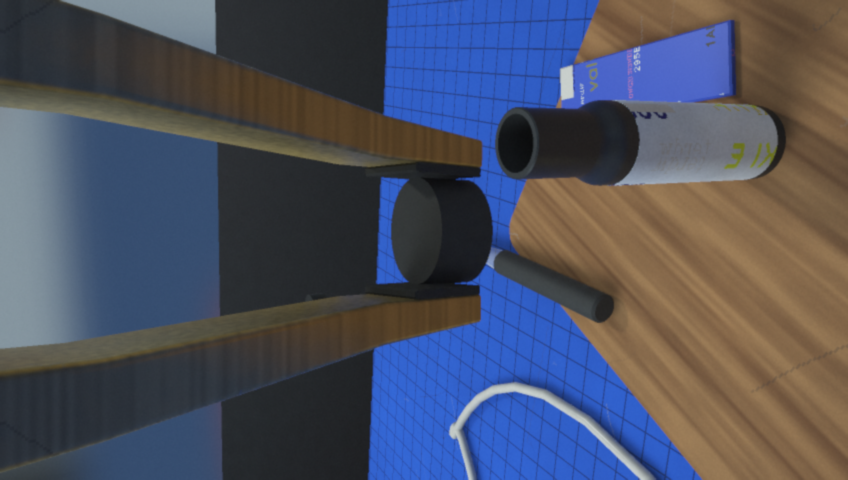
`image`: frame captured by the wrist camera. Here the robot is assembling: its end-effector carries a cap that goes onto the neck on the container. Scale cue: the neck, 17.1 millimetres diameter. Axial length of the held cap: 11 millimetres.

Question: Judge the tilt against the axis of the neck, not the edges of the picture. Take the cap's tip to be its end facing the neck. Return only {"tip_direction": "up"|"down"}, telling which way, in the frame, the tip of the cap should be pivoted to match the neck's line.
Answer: {"tip_direction": "up"}

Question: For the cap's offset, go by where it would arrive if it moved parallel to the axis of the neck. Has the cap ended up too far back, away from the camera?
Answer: No

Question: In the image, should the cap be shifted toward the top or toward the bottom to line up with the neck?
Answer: Toward the top

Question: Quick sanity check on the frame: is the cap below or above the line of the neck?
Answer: Below

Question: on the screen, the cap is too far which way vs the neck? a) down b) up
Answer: a
